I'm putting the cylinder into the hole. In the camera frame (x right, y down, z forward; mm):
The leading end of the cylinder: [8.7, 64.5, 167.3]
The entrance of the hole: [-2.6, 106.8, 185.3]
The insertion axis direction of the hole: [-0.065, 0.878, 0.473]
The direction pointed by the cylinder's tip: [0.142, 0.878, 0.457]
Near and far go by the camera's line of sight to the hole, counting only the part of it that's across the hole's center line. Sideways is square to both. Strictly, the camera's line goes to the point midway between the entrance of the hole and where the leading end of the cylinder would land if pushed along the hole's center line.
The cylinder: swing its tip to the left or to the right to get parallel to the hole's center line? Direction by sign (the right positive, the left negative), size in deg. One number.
-12

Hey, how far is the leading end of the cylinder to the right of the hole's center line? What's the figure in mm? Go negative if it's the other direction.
8

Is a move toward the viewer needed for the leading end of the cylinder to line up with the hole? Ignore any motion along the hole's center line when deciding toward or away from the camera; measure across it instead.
Yes
